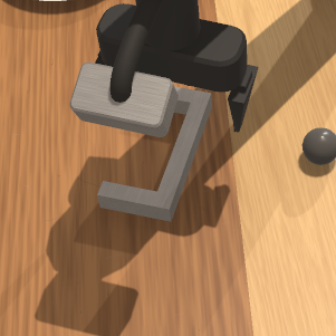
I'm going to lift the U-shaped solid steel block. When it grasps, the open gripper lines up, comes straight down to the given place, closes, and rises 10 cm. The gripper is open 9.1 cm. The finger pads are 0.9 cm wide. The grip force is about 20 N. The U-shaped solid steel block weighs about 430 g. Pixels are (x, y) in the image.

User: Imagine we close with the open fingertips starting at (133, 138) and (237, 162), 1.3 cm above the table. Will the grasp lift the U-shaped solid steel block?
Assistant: Yes.
